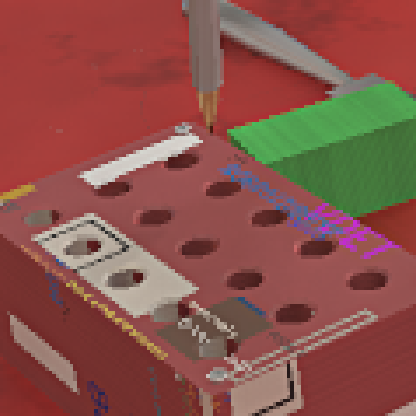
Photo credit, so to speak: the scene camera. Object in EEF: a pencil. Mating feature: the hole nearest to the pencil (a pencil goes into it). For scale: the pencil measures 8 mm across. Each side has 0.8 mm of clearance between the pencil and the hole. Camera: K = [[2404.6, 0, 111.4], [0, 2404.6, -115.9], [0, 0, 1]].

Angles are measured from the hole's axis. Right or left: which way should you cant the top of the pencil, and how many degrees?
Left, 4 degrees
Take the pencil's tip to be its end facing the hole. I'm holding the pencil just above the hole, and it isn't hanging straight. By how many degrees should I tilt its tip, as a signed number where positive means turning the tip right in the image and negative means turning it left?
4°
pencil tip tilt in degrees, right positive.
-4
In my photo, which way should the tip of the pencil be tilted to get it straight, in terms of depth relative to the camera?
Toward the camera
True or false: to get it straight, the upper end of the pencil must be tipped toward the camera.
False
